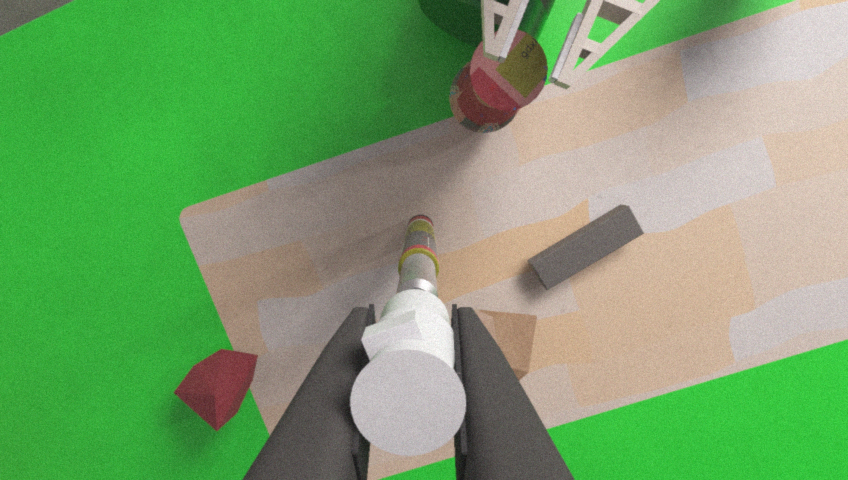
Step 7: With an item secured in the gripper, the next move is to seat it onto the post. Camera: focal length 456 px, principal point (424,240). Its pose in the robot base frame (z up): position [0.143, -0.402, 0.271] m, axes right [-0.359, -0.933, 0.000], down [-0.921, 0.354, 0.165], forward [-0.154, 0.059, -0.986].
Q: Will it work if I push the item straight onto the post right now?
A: Yes. It's lined up and straight, so slide it straight on.
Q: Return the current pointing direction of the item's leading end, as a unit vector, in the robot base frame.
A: [0.01, -0.01, -1.00]
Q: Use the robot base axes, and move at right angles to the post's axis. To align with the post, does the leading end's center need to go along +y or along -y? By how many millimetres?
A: 0 mm
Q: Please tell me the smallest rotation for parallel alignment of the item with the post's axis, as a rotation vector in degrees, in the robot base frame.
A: [1, 1, 0]
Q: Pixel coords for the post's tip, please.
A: (416,301)
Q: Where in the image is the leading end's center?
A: (414,322)
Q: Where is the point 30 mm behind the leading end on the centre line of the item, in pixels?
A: (409,382)
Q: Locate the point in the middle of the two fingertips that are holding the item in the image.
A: (413,327)
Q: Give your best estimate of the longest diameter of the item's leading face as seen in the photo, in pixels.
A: 69 px
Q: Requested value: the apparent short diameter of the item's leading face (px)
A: 65 px
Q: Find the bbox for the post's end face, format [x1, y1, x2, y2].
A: [402, 287, 431, 315]
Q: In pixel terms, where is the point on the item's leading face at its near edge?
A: (416,289)
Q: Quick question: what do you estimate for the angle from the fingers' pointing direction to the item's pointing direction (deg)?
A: 30°
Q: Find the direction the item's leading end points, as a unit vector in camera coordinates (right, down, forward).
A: [0.01, -0.18, 0.98]
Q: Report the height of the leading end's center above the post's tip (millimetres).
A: 17 mm
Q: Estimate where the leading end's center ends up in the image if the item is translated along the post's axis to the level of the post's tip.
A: (415,301)
